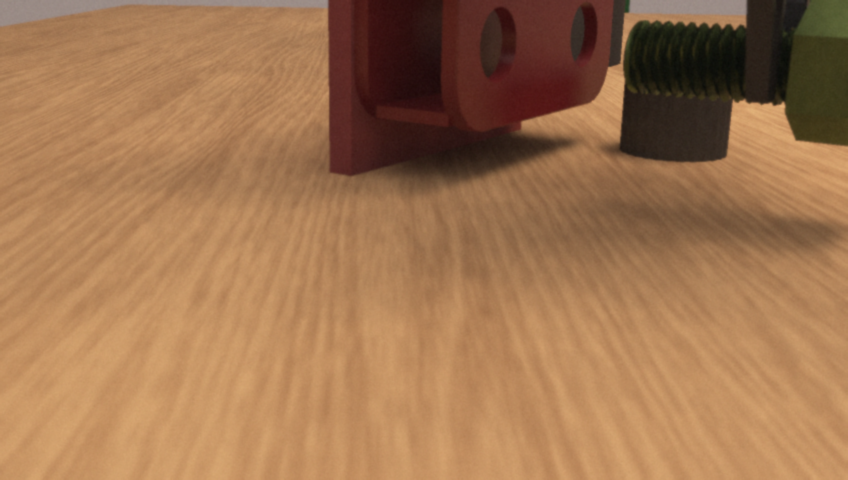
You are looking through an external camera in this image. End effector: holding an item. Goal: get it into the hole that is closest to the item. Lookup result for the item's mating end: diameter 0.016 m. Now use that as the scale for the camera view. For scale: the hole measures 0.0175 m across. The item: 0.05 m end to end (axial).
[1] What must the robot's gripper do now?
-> It's lined up and straight, so guide it straight in.
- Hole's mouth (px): [498, 44]
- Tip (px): [636, 56]
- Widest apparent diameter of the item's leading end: 68 px
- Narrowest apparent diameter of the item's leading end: 25 px
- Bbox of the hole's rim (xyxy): [479, 6, 516, 82]
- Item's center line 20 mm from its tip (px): [728, 63]
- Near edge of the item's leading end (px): [623, 55]
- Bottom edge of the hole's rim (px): [495, 82]
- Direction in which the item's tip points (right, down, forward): [-0.83, -0.17, 0.53]
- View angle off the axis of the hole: 61°
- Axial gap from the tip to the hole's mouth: 34 mm
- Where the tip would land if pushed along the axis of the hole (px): [499, 46]
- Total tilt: 0°
